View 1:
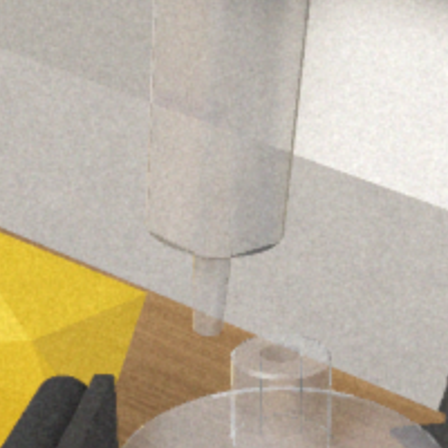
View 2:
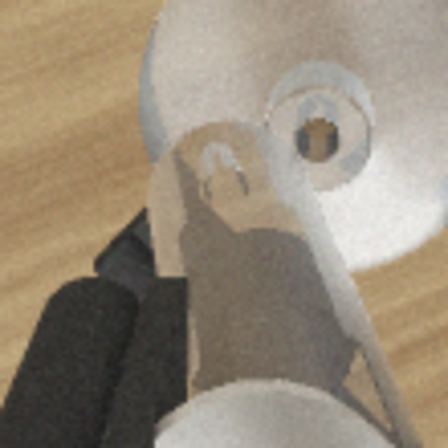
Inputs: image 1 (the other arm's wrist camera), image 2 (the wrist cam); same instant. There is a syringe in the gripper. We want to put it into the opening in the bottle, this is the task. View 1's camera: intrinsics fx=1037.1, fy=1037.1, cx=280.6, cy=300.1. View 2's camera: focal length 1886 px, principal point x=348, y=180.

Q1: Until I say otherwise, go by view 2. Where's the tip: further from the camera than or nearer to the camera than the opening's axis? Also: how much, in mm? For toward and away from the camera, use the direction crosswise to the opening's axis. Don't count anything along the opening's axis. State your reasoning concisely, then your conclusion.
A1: View 2: tip at x=217, y=159, opening at x=317, y=140
View 1: tip at x=207, y=328, opening at x=281, y=353
Let g be the gap along the axis, d the offset away from view 2's camera, and s the offset to the right in view 2
s ≈ -9.1 mm
In view 2 it looks 2.2 mm out along the axis: 0.27 g + 0.96 d + 0.09 s = 2.2
In view 1 it looks 2.7 mm out along the axis: 0.9 g - 0.27 d - 0.35 s = 2.7
Solving: g = 0.4 mm, d = 3.0 mm
Answer: further, 3.0 mm
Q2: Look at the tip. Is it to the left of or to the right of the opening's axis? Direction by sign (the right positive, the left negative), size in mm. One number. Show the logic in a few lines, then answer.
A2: Tip at x=217, y=159, opening at x=317, y=140
Gap along the axis ≈ 0.4 mm
Pushed straight in, it lands at x=217, y=157
Its miss has a component of 96.6 px to the left
Scale that way ≈ 10.67 px/mm
Offset = 96.6 / 10.67 = 9.1 mm
Answer: -9.1
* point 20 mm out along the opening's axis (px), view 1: x=281, y=164
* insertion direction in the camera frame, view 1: [0.00, 0.92, 0.39]
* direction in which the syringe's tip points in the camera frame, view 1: [-0.10, 0.87, 0.48]
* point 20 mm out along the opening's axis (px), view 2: x=314, y=205
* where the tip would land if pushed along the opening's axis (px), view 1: x=207, y=331
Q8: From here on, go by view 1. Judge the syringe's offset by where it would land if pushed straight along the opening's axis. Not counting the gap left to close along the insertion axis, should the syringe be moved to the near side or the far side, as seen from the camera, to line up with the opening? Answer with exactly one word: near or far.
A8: near
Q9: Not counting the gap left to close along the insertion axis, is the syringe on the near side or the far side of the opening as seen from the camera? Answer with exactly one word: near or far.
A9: far
